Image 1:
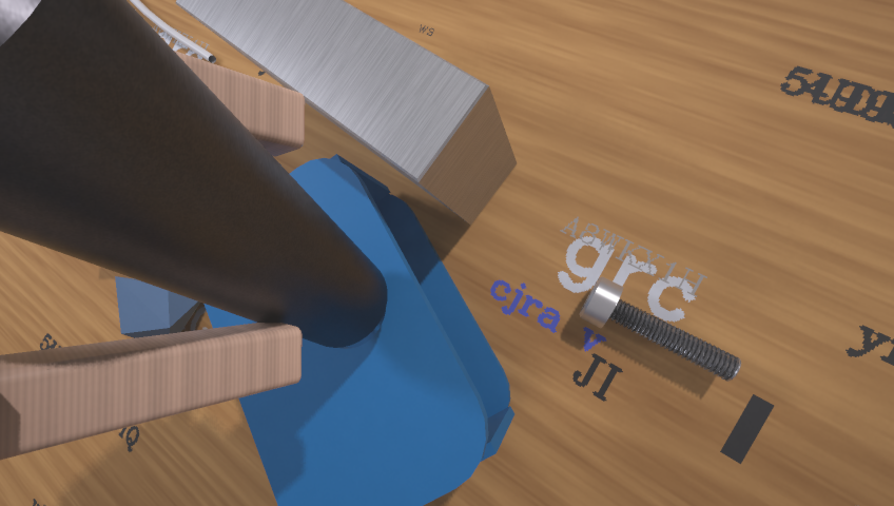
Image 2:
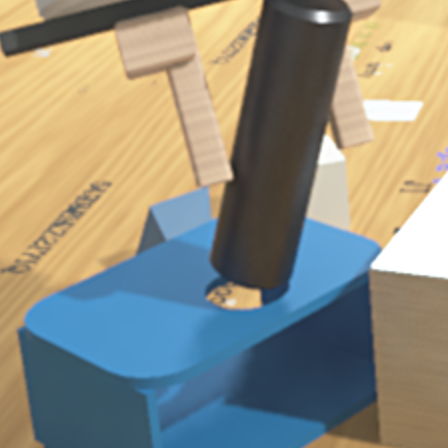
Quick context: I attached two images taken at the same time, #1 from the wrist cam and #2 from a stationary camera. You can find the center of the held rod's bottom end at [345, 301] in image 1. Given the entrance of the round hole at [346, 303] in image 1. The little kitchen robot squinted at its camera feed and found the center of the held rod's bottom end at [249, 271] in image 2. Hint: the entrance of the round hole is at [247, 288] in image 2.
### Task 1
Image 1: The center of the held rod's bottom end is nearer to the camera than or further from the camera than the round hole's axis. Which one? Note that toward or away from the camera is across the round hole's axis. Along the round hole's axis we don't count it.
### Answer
nearer

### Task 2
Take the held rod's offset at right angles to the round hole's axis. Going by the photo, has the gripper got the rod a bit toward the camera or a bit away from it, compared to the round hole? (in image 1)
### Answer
A bit toward the camera, 4.0 mm.

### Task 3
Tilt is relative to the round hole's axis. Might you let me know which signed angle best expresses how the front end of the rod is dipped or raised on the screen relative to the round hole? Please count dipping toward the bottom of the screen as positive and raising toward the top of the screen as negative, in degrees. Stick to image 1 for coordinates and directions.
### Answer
+15°

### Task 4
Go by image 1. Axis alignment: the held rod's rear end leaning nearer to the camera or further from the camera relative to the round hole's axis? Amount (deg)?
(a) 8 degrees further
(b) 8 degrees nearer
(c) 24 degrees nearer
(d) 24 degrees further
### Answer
b

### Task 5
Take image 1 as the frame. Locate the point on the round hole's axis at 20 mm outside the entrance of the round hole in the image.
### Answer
[301, 303]

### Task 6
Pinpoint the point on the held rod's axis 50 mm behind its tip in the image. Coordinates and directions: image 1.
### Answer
[214, 215]

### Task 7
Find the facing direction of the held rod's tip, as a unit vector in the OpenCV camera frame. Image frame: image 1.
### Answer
[0.16, 0.38, 0.91]

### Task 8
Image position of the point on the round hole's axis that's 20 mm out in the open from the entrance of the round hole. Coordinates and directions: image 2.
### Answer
[241, 225]

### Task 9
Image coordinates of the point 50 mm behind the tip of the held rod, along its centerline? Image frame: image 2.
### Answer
[284, 114]

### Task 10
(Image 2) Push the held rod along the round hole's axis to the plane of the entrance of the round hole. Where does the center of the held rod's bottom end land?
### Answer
[252, 294]

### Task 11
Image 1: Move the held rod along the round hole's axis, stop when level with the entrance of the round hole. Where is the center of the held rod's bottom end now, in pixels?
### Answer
[358, 301]
